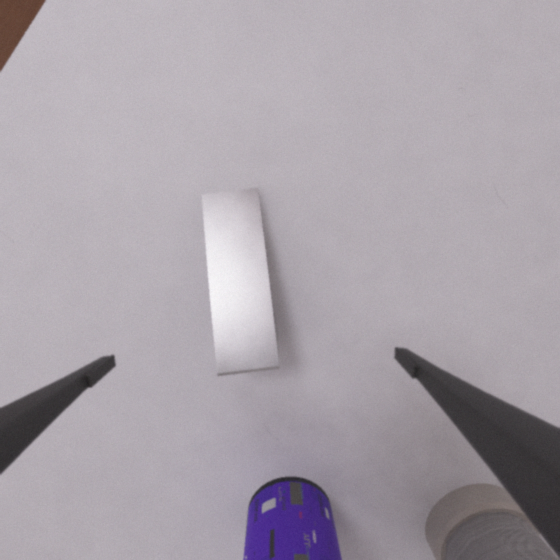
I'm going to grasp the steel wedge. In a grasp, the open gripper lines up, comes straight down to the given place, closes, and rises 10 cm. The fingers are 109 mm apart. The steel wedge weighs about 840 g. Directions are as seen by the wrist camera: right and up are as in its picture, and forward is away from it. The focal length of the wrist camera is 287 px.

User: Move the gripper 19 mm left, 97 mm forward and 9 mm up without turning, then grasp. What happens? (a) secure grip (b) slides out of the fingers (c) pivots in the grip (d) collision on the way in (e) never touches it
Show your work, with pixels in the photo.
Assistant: Open fingertips: (165, 309) and (315, 306)
Their height above the table: 8 mm
Way in: clear.
The fingers overlap it by 27 mm from their tips.
Width at the pads: 39 mm
Once gripped, the pads press on it head-on.
Weight: about 840 g
Center of mass: (243, 298), 9 mm horizontally from the middle of where it's gripped
The pads can hold that.
Answer: a

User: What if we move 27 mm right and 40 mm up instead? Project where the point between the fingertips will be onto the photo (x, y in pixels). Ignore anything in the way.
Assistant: (324, 254)

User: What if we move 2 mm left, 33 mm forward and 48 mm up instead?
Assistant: (258, 244)
